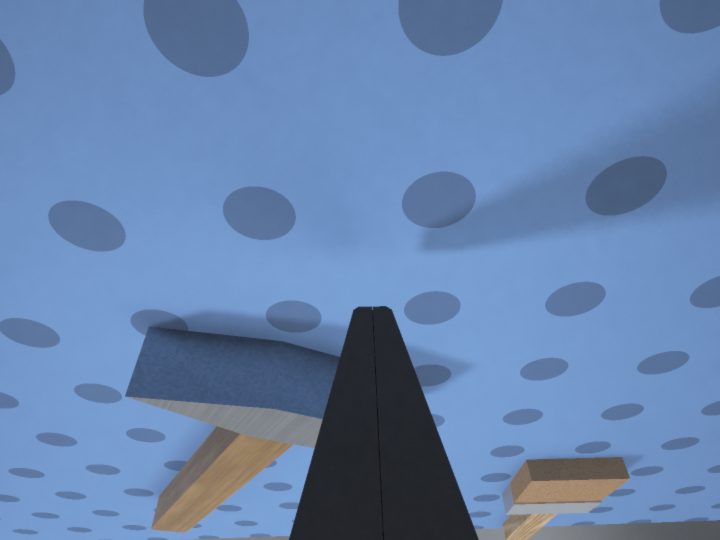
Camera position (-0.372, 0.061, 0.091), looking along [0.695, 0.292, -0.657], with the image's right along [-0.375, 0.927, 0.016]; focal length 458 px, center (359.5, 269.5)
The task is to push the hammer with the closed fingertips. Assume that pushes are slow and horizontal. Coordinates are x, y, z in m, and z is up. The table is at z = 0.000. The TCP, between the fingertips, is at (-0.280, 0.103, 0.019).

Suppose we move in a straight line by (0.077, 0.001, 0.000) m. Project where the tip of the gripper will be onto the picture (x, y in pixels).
(297, 423)

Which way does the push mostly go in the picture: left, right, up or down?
down

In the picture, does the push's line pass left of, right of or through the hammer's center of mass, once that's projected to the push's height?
Through it

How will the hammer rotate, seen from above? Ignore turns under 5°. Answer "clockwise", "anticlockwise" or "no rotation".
no rotation

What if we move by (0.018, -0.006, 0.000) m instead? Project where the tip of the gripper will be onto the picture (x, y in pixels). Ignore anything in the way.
(327, 342)

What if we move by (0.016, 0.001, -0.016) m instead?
(351, 300)

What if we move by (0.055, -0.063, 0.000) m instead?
(117, 368)

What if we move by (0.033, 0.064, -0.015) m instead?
(493, 364)
